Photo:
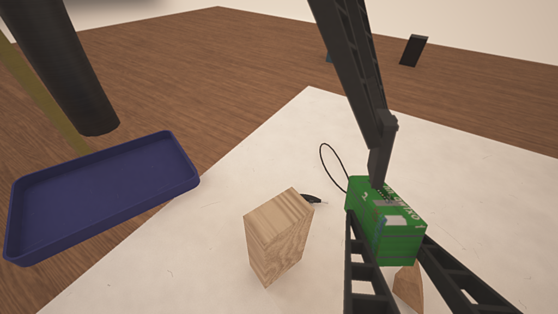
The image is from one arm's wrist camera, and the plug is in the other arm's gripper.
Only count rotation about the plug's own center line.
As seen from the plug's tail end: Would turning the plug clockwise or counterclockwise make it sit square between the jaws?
clockwise
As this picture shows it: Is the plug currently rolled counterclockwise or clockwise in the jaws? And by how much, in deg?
24° counterclockwise
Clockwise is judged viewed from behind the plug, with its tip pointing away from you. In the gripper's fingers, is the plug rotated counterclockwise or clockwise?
counterclockwise
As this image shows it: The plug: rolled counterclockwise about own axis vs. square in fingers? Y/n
yes
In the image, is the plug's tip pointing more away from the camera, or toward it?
away
